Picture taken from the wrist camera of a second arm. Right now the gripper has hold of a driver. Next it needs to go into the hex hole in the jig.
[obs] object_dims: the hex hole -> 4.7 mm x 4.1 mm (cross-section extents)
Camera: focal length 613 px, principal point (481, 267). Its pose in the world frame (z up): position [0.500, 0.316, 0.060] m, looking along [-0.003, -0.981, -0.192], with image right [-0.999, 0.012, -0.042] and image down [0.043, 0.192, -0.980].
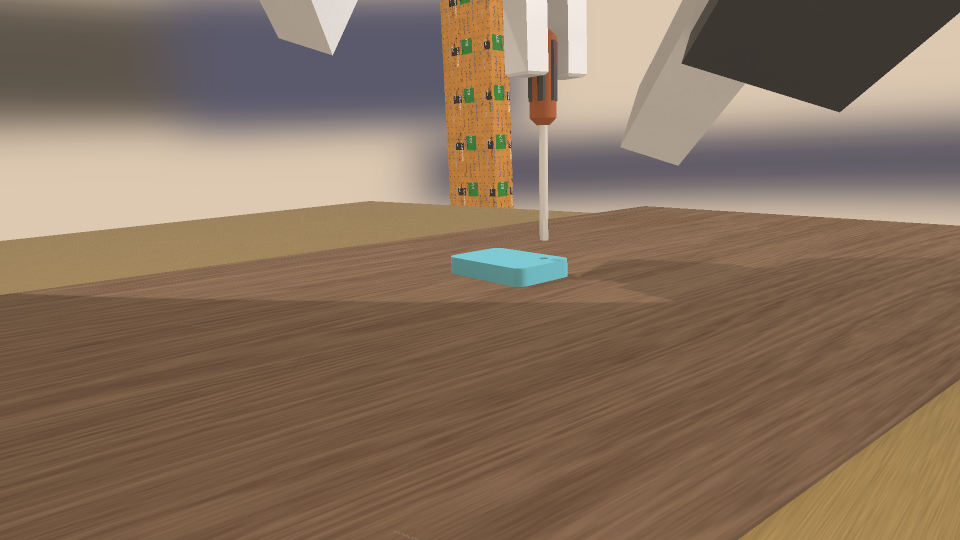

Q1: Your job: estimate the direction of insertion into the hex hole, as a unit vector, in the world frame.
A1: [0.00, 0.00, -1.00]

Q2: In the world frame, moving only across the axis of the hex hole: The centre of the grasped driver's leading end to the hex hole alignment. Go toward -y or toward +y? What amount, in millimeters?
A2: Unclear from this view: probably between 5.0 mm -y and 5.0 mm +y. A closer look or another angle would help.
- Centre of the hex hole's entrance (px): (543, 258)
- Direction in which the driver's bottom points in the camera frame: [0.03, 0.98, 0.19]

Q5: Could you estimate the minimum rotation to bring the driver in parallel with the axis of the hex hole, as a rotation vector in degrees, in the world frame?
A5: [0, 1, 0]
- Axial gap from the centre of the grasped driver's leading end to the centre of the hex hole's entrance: 9.0 mm

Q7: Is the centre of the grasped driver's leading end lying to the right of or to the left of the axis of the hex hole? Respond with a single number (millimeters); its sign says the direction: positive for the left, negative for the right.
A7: -0.5

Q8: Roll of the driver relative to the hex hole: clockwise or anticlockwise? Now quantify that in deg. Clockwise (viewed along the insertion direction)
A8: Can't tell exactly from this view: probably between 44° clockwise and 9° anticlockwise. A closer look or another angle would help.

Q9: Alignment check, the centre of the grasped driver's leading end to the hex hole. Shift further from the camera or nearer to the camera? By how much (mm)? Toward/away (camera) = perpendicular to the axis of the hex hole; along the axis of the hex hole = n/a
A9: Hard to tell from this view: probably between 4.0 mm nearer and 7.0 mm further. I'd look again from closer, or from another side.
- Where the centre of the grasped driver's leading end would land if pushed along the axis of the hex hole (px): (544, 259)
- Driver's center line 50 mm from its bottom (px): (543, 128)
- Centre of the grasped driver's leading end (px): (544, 240)

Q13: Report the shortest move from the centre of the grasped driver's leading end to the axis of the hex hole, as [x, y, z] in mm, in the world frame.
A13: [0.2, -3.3, 0.0]
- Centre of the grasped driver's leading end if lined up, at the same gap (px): (542, 239)
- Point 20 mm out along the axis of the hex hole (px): (542, 215)
